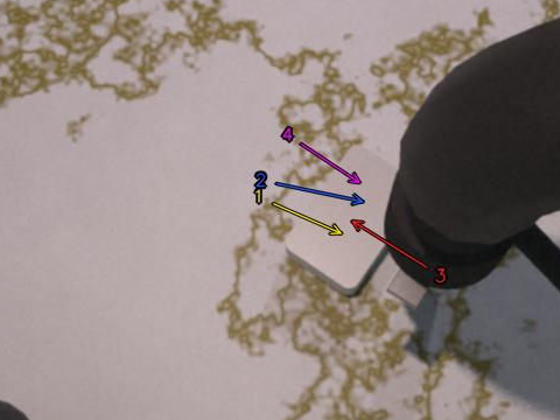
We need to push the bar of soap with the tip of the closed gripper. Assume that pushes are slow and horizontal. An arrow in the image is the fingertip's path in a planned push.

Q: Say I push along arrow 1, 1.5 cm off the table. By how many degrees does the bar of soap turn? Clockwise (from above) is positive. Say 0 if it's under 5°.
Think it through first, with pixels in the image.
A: The push goes from (273, 203) to (340, 233).
In the image, it goes mostly right.
The center of mass is at (352, 219).
The push's line passes below the center of mass.
Pushing right, below the center of mass, turns it counterclockwise.
Answer: -15
